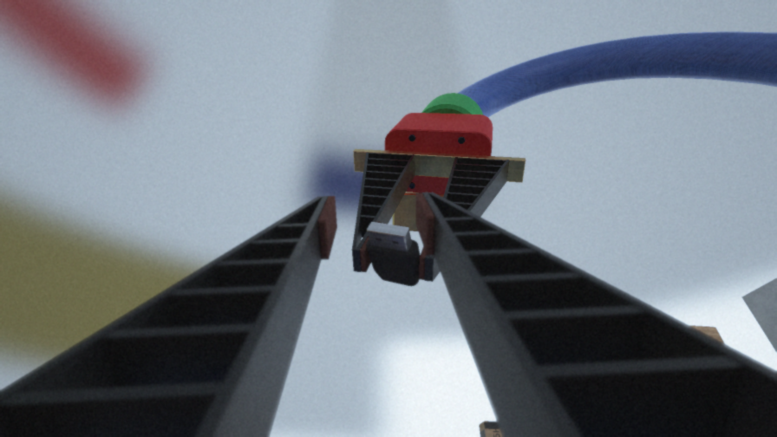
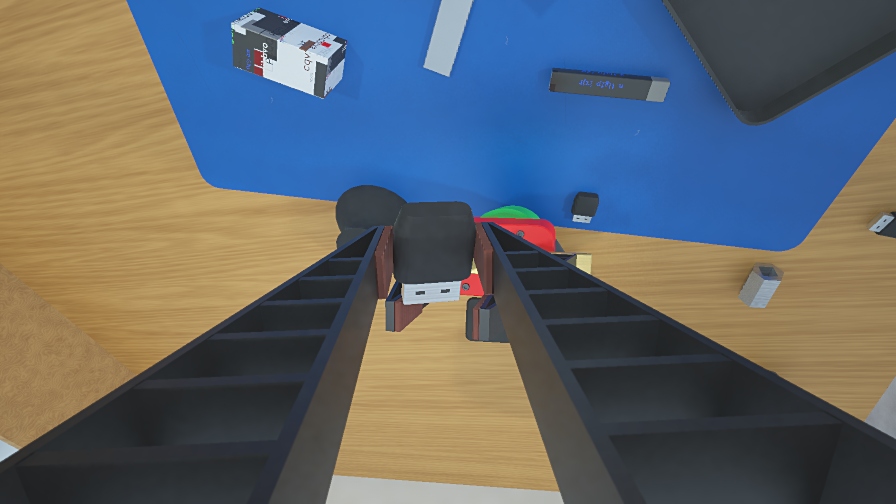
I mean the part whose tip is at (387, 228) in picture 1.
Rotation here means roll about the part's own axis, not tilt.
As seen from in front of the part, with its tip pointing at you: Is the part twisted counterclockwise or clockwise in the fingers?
Clockwise
